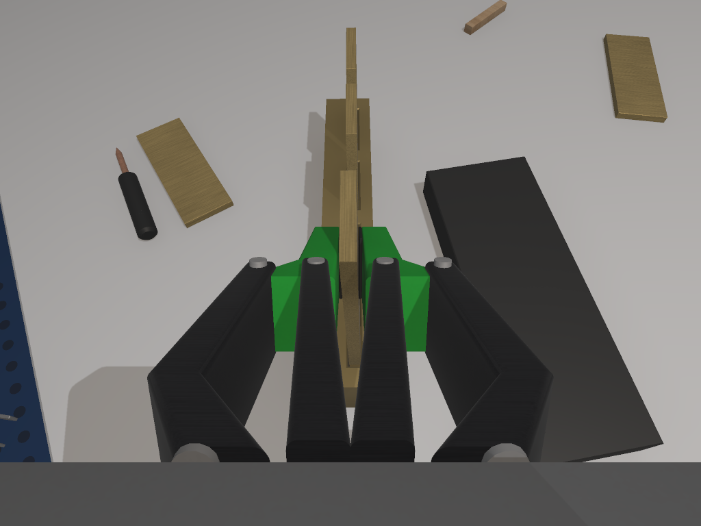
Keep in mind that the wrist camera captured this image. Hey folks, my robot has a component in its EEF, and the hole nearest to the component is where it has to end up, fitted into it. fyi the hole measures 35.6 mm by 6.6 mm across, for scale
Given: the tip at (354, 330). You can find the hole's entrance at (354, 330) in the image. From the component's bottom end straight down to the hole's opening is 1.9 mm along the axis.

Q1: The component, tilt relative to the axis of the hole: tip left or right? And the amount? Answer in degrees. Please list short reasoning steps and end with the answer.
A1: Tip at (354, 330)
50 mm back along its center line: (351, 281)
If it were straight, that would be at (352, 281)
The difference has a component of 0.4 px left
At about 2.58 px/mm, that's 0.4 / 2.58 = 0.2 mm
Its tail end leans asin(0.2 / 50) = 0° that way
Final answer: 0°

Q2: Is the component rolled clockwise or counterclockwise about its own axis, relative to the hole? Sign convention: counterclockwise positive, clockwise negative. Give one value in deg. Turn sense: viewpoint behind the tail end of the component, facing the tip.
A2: 0
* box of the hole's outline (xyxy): [347, 297, 361, 366]
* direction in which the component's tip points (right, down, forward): [0.03, 0.50, 0.87]
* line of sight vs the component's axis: 22°
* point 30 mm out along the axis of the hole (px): (353, 304)
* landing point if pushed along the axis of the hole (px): (354, 331)
